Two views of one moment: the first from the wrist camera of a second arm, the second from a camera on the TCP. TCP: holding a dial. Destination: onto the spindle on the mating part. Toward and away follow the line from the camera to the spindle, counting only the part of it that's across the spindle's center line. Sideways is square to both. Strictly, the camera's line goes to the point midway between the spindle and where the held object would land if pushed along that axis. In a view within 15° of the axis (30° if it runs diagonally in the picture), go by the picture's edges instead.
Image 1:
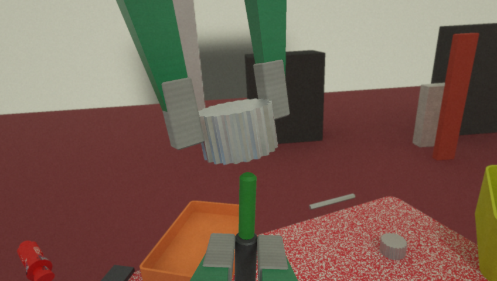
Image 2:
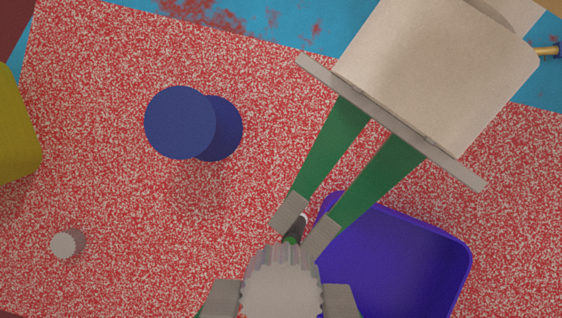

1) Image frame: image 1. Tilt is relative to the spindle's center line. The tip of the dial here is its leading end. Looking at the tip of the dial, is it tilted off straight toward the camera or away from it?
Toward

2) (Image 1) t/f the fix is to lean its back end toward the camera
true

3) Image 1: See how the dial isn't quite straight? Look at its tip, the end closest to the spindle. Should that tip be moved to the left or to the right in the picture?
Left

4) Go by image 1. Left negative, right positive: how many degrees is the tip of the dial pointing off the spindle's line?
10.6°

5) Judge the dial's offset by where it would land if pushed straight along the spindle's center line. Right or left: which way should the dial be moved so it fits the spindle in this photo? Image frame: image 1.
right

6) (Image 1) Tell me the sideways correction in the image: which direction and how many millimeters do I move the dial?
Right, 2.9 mm

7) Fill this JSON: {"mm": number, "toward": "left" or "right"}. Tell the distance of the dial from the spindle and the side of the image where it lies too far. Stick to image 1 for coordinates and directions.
{"mm": 2.9, "toward": "left"}

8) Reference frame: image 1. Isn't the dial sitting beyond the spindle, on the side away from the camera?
Yes

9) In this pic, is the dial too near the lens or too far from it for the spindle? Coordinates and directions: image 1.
Too far

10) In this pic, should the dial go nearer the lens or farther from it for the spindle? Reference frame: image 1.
Nearer
